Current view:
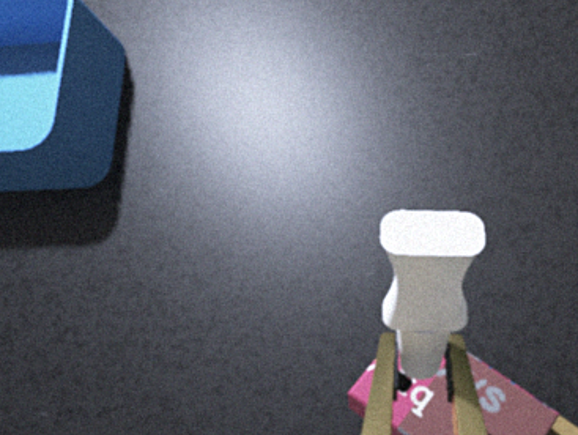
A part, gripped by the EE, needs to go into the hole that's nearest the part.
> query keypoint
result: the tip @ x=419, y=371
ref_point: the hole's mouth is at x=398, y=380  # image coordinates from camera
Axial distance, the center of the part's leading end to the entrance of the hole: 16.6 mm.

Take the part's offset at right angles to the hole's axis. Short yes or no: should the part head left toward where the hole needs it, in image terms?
Yes
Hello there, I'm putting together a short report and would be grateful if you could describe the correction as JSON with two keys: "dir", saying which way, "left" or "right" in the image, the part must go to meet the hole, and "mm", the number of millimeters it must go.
{"dir": "left", "mm": 6}
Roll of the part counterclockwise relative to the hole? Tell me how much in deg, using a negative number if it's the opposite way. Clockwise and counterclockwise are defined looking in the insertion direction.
+34.6
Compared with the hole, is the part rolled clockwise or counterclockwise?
Counterclockwise
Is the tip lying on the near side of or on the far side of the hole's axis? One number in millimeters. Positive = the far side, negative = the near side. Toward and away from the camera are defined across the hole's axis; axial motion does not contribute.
-2
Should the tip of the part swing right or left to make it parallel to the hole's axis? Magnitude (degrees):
4.4° left
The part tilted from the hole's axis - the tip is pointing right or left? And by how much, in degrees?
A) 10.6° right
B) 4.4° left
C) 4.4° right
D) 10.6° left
C
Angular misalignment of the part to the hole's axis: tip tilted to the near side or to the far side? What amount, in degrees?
4.4° to the near side
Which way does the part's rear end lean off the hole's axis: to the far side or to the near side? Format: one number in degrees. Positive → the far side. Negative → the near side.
+4.4
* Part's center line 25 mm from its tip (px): x=423, y=328
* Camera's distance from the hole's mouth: 17.7 cm
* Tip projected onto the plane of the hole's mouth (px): x=414, y=389
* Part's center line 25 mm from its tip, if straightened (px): x=429, y=336
